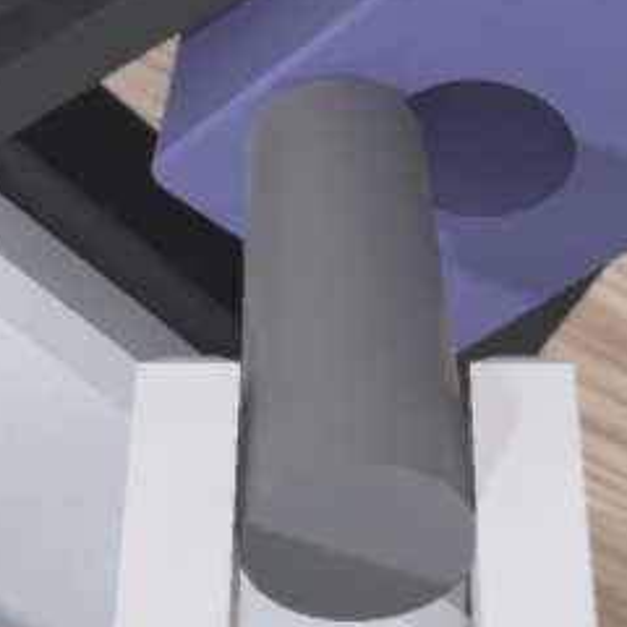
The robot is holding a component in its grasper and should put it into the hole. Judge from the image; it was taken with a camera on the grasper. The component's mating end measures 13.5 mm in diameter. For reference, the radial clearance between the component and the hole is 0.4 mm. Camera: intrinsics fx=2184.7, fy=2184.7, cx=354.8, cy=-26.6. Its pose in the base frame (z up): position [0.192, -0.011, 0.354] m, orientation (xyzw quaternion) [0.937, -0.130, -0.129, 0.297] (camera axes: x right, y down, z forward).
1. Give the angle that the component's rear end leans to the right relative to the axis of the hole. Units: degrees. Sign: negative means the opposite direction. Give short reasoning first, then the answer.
Tip at (335, 146)
30 mm back along its center line: (355, 469)
If it were straight, that would be at (289, 496)
The difference has a component of 62.8 px to the right
At about 16.29 px/mm, that's 62.8 / 16.29 = 3.9 mm
Its rear end leans asin(3.9 / 30) = 7° that way, so its tip points to the left
=> +7
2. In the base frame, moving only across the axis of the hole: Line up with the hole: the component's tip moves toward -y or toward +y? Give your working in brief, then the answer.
Move to the right ≈ 10.2 mm, along [0.92, -0.38, -0.08]
Move further from the camera ≈ 0.2 mm, along [-0.38, -0.92, -0.08]
y: 10.2 × -0.38 + 0.2 × -0.92 = -4.1 mm
=> -y
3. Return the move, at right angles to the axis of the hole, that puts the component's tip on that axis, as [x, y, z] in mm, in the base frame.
[9.3, -4.1, -0.9]
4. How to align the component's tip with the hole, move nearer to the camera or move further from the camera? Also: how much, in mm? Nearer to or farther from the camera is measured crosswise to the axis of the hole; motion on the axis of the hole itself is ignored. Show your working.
Tip at (335, 146), hole at (477, 150)
Gap along the axis ≈ 1.1 mm
Pushed straight in, it lands at (336, 134)
Its miss has a component of 2.1 px nearer to the camera
Scale that way ≈ 9.58 px/mm
Offset = 2.1 / 9.58 = 0.2 mm
=> Further, 0.2 mm
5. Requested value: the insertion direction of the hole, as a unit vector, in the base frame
[-0.05, 0.11, -0.99]
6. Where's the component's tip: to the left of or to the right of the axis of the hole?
Left
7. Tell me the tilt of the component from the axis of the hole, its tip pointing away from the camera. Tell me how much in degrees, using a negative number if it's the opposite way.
+6
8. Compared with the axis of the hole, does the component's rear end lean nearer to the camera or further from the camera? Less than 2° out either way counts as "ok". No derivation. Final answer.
Nearer
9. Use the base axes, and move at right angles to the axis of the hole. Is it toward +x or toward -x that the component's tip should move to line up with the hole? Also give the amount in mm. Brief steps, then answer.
Move to the right ≈ 10.2 mm, along [0.92, -0.38, -0.08]
Move further from the camera ≈ 0.2 mm, along [-0.38, -0.92, -0.08]
x: 10.2 × 0.92 + 0.2 × -0.38 = 9.3 mm
=> +x, 9.3 mm
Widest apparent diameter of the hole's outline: 198 px
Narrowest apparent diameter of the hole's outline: 136 px
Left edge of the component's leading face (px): (247, 144)
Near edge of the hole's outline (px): (486, 80)
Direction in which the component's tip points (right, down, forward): [-0.05, -0.60, 0.80]
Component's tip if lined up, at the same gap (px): (476, 162)
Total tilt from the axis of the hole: 9°
